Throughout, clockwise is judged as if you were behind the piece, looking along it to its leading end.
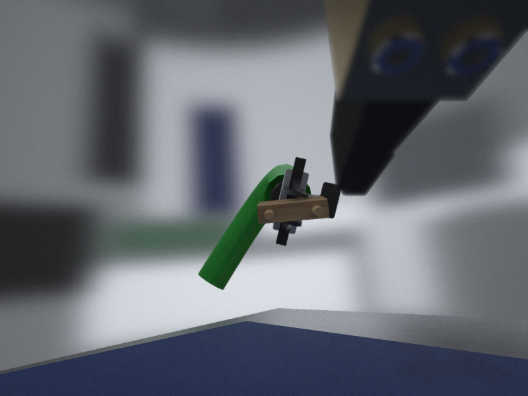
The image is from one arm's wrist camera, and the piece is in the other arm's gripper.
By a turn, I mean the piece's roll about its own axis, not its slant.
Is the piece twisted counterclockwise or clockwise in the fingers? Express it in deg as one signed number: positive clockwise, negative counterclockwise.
18

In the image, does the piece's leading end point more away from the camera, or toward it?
Toward
